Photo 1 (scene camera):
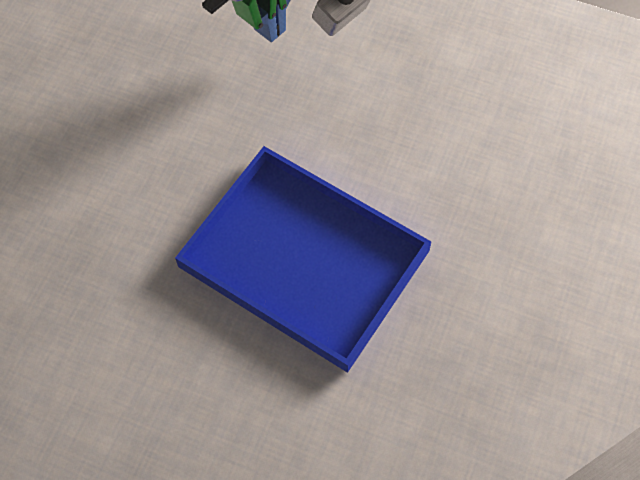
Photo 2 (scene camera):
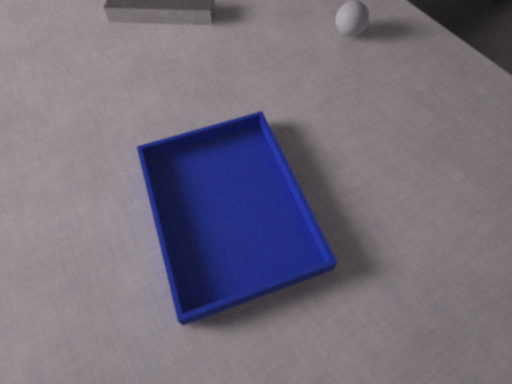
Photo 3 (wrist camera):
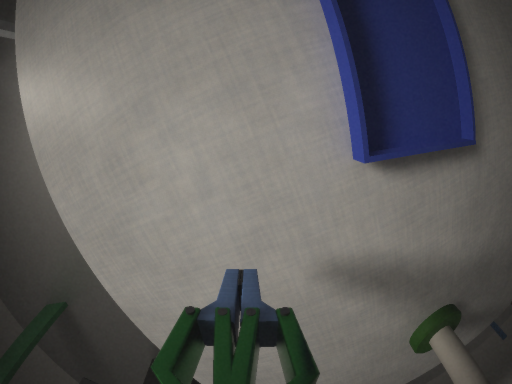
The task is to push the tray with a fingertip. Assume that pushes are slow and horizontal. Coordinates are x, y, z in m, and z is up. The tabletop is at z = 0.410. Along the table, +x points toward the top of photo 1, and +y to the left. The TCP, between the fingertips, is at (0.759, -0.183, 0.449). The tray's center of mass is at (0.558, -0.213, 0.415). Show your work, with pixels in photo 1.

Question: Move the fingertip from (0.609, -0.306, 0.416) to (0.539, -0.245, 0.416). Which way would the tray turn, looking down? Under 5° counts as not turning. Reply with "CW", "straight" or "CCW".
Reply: Center of mass: (304, 256)
Path: (415, 199) to (343, 277)
Looking along the push, its line passes 0.036 m left of the center of mass.
Pushing on the left turns it clockwise.
Answer: CW
